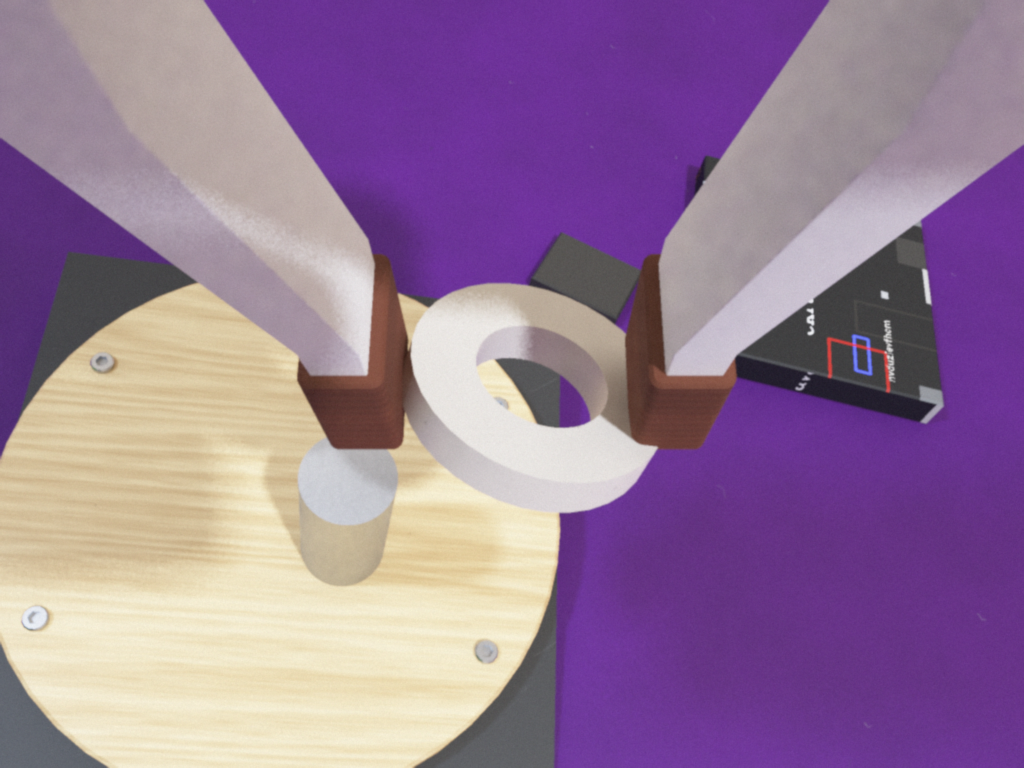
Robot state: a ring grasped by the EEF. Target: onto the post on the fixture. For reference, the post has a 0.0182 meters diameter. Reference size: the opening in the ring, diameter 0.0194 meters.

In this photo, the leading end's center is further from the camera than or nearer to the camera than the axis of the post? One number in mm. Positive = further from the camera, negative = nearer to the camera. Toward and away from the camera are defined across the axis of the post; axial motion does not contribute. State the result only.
-0.5
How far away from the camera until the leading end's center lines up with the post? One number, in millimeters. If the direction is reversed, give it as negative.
0.5
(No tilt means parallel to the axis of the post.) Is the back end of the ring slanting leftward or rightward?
It slants rightward.
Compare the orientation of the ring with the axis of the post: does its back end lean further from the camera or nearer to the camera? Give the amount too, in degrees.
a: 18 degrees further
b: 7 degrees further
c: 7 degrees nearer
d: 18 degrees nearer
a
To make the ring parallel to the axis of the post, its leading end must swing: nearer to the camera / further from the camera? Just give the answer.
further
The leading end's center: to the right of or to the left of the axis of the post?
right
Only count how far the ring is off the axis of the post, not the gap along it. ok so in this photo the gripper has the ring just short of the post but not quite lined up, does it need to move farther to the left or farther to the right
farther to the left
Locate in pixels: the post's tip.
(348, 477)
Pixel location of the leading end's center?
(527, 406)
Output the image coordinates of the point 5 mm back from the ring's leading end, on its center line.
(538, 383)
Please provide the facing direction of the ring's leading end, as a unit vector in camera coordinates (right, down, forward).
[-0.30, 0.67, 0.67]
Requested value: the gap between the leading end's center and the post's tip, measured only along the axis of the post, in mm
46.4
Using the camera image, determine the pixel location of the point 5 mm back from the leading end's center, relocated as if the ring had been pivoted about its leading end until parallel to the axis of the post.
(534, 391)
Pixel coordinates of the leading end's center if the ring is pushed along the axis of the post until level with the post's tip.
(479, 512)
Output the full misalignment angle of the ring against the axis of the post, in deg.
19
